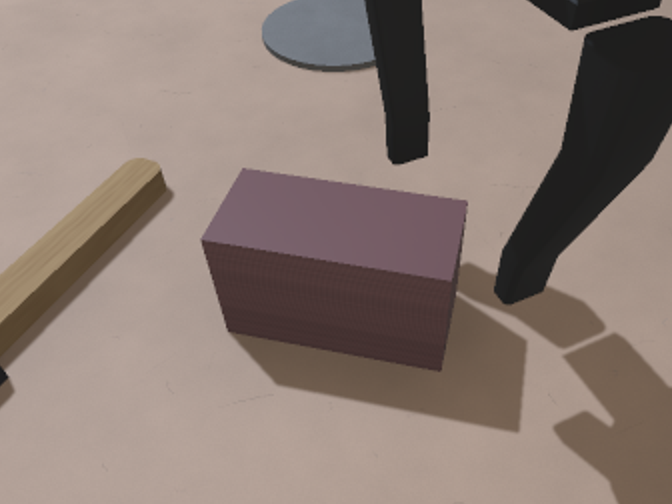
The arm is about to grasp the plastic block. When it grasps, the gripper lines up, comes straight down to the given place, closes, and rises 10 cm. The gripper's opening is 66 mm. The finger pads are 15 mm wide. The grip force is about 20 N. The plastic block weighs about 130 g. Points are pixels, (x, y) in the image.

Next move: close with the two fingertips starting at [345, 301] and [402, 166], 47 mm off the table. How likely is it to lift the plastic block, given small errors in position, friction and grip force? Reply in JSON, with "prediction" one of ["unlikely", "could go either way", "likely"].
{"prediction": "could go either way"}
